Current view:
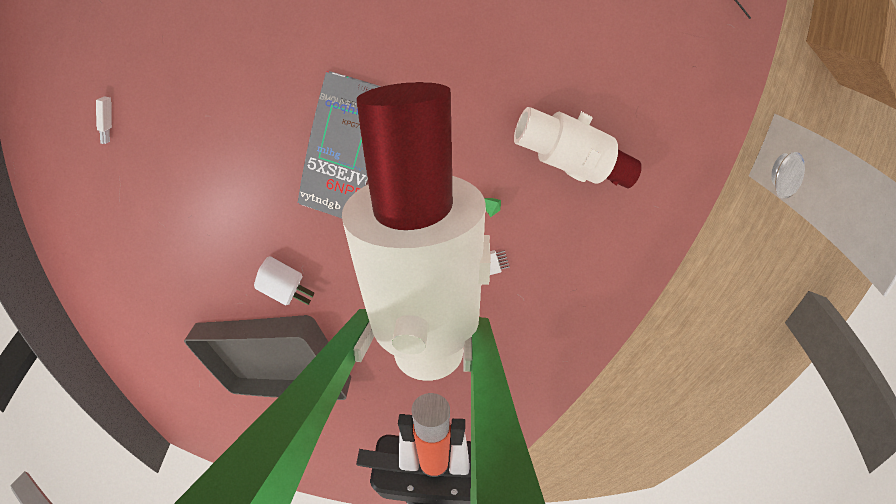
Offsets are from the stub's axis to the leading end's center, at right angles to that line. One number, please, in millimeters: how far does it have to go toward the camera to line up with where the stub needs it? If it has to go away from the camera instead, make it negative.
+4 mm

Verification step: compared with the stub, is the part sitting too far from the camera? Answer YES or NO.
YES

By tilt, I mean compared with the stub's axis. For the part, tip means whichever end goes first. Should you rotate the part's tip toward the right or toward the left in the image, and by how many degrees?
Toward the left, 2°

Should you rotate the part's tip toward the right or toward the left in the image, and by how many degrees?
Toward the left, 2°

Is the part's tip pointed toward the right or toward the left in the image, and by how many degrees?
Toward the right, 2°
